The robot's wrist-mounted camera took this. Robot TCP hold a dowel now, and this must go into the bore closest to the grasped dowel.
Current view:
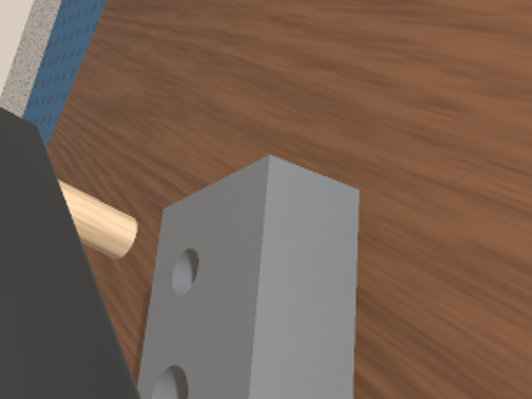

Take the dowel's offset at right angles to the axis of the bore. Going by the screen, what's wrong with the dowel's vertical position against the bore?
It's high

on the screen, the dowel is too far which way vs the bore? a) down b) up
b

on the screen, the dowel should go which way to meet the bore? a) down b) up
a

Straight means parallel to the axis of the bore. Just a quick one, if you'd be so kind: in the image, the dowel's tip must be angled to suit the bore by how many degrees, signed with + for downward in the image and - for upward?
-6.0°

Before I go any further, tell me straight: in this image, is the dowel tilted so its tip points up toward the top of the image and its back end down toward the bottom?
No

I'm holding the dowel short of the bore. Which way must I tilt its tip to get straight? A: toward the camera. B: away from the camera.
A

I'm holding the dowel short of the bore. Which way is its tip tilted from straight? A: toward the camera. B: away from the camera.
B

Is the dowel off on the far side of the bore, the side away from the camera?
Yes

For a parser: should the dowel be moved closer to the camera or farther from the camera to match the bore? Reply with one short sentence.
It should be moved closer to the camera.

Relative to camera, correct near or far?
Near
